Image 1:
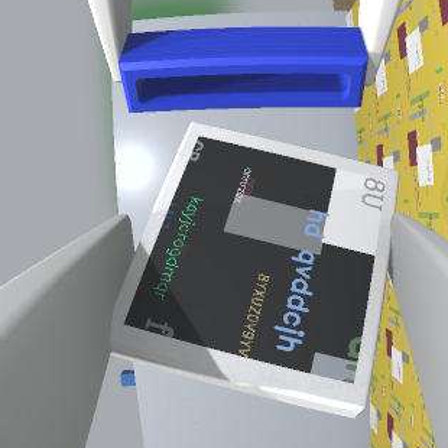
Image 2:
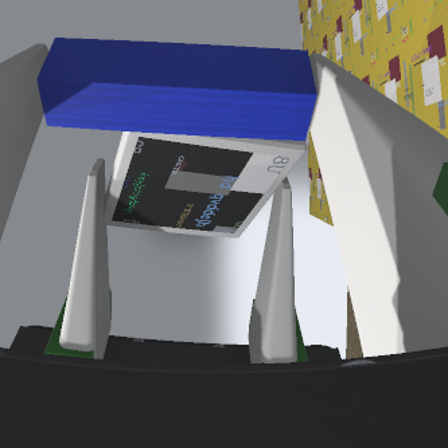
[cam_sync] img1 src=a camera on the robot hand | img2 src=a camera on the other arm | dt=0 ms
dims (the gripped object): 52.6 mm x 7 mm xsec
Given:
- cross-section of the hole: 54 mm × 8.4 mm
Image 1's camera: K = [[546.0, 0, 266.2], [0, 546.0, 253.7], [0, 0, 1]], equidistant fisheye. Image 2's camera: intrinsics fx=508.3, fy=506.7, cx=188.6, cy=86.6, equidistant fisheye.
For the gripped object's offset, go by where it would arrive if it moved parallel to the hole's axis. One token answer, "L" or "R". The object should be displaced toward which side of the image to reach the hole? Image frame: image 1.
L
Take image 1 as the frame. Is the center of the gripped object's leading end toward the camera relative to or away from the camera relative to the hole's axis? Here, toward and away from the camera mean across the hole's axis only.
Away
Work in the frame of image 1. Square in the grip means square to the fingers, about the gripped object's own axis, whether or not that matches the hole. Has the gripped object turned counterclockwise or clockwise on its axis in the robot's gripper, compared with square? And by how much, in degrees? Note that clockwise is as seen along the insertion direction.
5.4° clockwise
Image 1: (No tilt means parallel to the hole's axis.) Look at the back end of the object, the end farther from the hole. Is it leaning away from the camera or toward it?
Away
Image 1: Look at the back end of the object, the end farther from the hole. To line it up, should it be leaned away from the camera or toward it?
Toward it
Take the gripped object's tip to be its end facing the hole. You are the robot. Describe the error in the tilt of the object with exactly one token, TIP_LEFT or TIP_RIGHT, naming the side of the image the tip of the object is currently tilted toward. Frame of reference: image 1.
TIP_RIGHT
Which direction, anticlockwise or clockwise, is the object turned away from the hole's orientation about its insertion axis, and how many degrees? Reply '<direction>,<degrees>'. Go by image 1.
clockwise,5.9
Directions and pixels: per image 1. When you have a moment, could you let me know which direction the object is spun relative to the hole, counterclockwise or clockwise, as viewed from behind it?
Clockwise
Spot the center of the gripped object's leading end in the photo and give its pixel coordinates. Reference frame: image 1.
[294, 151]
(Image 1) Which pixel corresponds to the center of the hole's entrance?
[242, 87]
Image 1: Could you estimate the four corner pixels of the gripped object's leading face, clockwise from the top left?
[195, 122], [396, 170], [390, 182], [195, 135]
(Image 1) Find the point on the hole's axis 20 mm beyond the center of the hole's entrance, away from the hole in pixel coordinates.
[241, 140]
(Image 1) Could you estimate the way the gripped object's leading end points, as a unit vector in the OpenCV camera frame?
[0.23, -0.83, 0.50]
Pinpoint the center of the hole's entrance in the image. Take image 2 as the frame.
[176, 114]
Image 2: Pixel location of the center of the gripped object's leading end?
[222, 127]
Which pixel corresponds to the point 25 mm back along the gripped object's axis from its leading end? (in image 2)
[197, 175]
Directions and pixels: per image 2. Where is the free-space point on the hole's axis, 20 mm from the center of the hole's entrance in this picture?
[175, 166]
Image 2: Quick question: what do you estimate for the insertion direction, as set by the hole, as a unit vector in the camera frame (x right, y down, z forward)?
[0.02, -0.76, -0.65]
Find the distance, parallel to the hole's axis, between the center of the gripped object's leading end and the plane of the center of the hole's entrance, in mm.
14 mm
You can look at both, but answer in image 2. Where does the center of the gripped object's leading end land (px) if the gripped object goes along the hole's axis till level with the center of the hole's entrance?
[226, 91]
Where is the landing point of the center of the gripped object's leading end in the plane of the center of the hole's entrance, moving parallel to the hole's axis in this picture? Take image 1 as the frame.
[291, 116]
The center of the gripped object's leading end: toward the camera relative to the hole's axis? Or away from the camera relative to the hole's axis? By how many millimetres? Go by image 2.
10 mm away
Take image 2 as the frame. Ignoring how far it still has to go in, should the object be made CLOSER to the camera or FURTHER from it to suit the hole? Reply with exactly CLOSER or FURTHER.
CLOSER
